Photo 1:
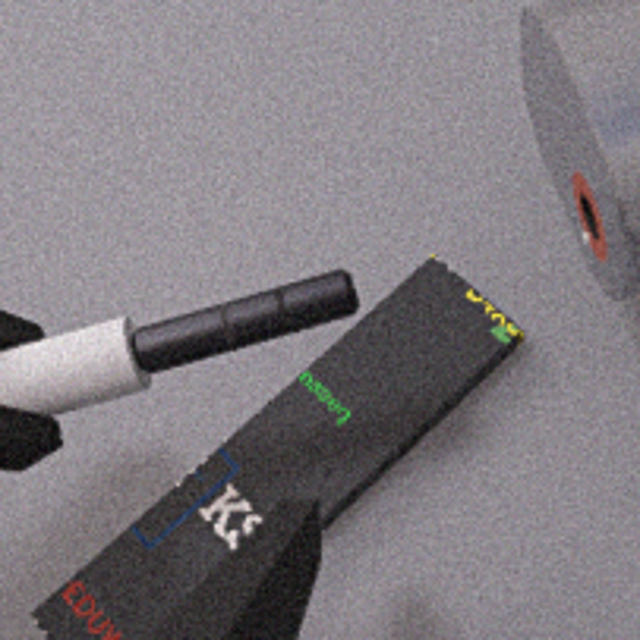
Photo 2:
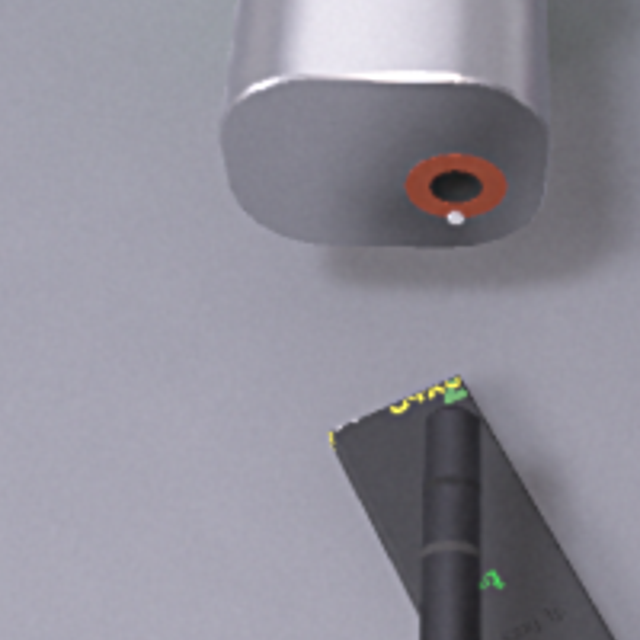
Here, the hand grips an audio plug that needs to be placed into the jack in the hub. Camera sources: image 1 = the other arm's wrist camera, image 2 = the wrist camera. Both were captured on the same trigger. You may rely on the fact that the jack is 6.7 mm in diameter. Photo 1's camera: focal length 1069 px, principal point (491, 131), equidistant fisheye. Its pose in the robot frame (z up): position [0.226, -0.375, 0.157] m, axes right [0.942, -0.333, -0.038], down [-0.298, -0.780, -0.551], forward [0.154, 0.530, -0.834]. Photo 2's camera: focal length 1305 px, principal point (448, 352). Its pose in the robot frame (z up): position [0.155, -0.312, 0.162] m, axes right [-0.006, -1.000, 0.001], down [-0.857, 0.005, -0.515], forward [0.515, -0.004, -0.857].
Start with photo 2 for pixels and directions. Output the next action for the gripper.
It's lined up and straight, so push it straight in.
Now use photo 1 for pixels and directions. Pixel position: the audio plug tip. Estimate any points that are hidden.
(355, 289)
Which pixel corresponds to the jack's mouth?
(589, 216)
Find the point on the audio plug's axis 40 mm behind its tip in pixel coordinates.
(67, 372)
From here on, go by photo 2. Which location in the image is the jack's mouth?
(456, 186)
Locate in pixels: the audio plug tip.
(452, 414)
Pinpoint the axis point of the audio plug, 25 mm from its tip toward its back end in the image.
(450, 631)
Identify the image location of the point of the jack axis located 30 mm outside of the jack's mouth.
(452, 398)
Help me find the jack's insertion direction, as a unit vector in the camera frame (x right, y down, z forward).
[0.02, -0.86, 0.51]
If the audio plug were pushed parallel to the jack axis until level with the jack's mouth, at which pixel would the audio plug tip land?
(456, 187)
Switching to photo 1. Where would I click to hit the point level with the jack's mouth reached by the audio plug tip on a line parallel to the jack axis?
(589, 217)
